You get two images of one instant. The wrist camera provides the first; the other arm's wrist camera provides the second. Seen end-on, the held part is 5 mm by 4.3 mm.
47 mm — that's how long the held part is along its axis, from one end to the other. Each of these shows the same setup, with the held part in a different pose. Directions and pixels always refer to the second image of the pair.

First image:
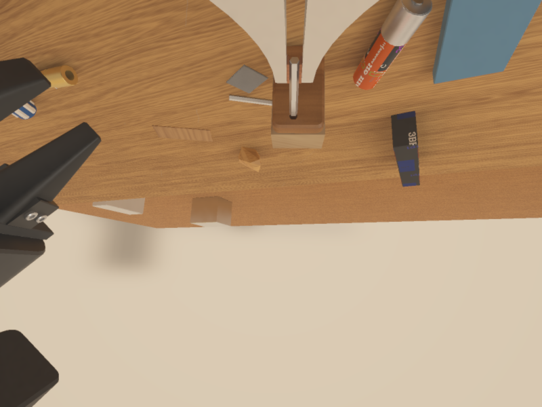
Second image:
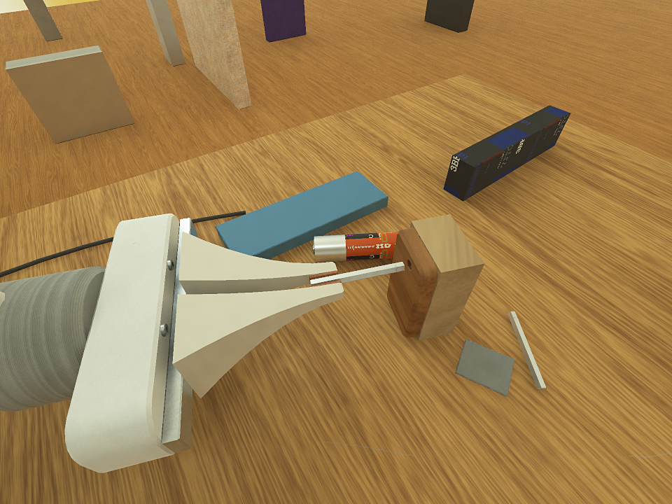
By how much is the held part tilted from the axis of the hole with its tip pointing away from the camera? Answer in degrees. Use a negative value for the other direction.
0
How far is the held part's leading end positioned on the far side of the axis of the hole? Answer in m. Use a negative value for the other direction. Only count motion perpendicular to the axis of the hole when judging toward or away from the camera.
0.000
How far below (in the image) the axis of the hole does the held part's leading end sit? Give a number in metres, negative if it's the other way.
0.000
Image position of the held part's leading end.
(403, 266)
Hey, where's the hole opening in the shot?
(409, 265)

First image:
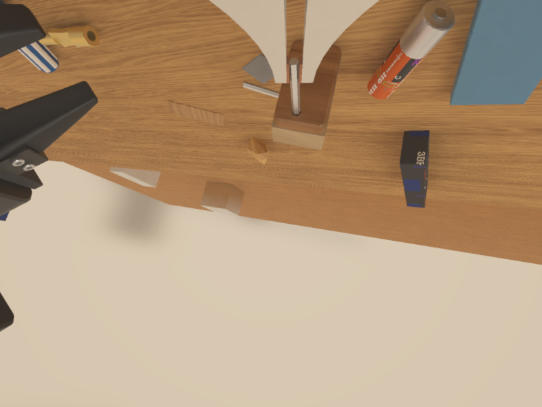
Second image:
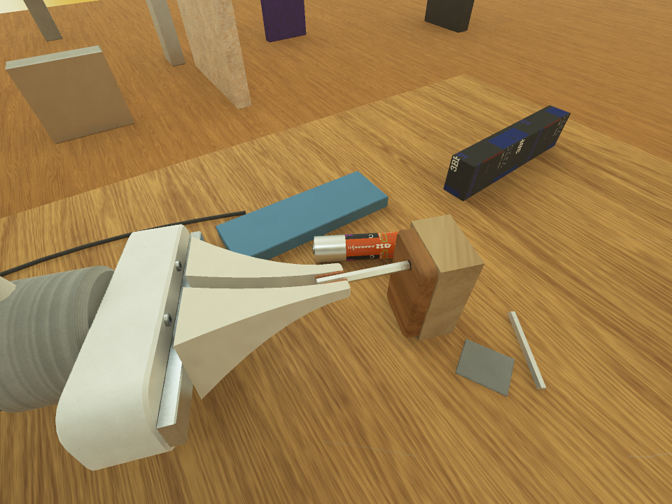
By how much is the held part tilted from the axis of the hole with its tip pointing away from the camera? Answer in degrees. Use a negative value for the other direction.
+3
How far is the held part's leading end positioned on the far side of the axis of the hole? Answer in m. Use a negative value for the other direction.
0.000
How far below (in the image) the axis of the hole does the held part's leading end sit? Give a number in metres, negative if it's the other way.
0.000
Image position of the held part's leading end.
(408, 265)
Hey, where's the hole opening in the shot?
(409, 265)

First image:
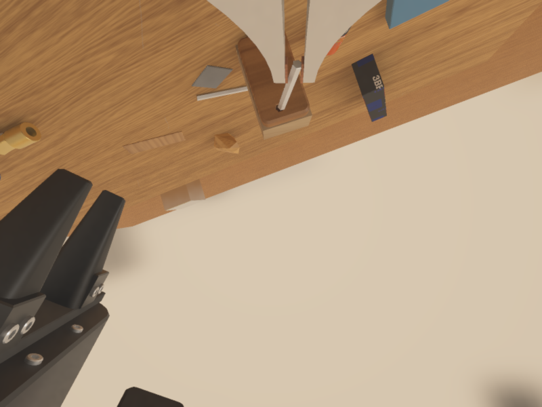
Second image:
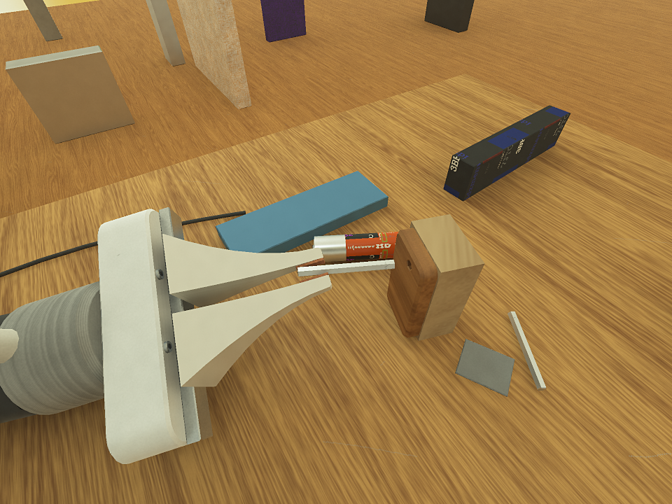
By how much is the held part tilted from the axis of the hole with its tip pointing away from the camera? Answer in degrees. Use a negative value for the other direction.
-5
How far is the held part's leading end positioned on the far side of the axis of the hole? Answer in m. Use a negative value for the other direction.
-0.002
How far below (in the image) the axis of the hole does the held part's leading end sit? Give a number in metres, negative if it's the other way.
-0.002
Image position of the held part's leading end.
(394, 264)
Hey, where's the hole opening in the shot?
(409, 265)

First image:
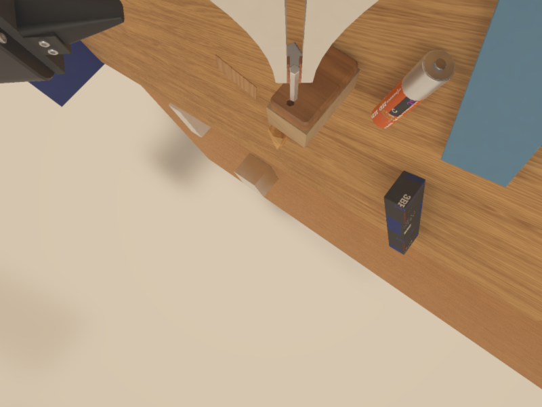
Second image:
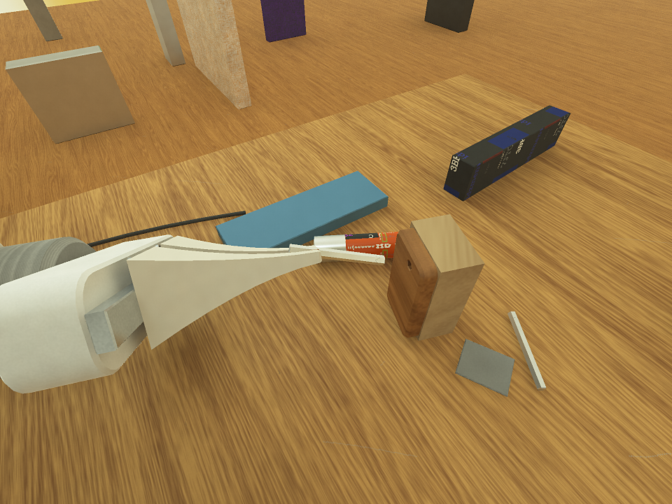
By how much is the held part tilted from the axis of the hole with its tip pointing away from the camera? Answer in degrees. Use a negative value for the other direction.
+5
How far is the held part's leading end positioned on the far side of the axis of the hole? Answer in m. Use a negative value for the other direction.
+0.001
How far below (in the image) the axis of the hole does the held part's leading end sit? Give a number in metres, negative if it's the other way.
-0.005
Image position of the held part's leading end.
(383, 260)
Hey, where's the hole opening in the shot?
(409, 265)

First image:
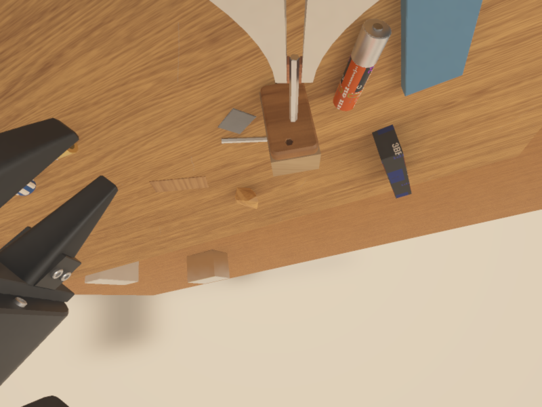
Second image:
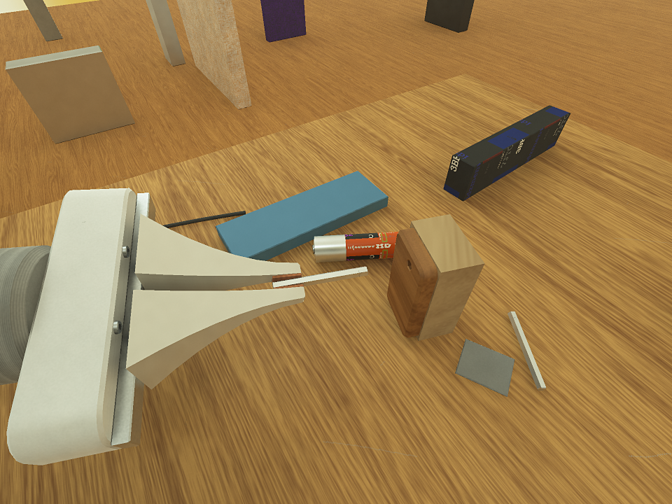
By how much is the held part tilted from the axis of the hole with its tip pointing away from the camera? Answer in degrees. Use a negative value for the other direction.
0
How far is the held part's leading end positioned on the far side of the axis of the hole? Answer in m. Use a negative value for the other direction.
+0.004
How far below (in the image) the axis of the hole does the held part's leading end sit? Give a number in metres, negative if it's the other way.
-0.001
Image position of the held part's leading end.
(367, 270)
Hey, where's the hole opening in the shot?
(409, 265)

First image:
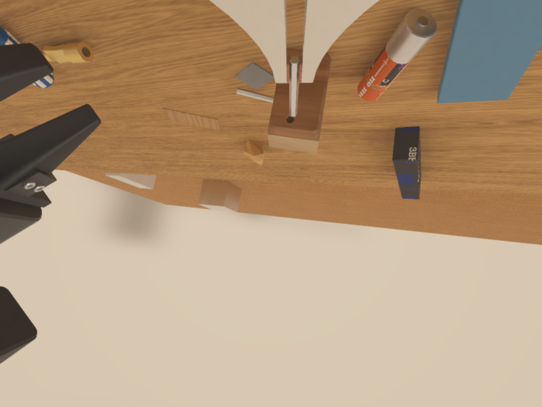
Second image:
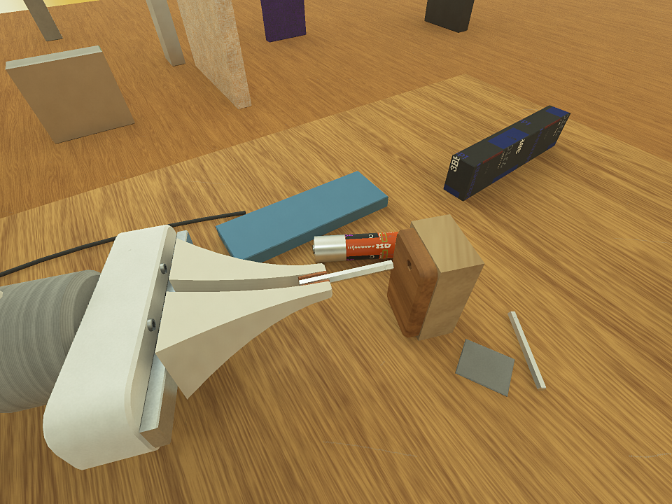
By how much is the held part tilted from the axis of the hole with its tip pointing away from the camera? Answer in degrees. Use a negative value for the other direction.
-2
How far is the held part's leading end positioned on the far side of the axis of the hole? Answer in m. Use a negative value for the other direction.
+0.001
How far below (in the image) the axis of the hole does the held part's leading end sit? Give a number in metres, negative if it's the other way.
-0.002
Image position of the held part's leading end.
(392, 264)
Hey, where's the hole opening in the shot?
(409, 265)
